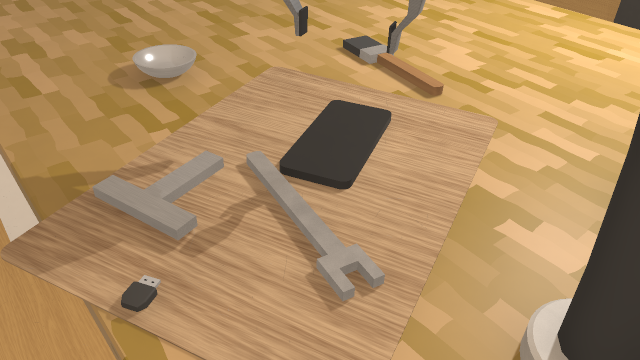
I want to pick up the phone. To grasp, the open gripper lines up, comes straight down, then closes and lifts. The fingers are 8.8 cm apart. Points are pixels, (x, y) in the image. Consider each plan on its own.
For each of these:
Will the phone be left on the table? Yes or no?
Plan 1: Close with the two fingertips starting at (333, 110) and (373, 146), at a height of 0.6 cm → Yes
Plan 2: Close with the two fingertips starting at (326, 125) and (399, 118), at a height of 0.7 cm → Yes
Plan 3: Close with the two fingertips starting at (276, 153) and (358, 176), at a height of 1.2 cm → Yes
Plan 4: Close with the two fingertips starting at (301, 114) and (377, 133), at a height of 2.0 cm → Yes
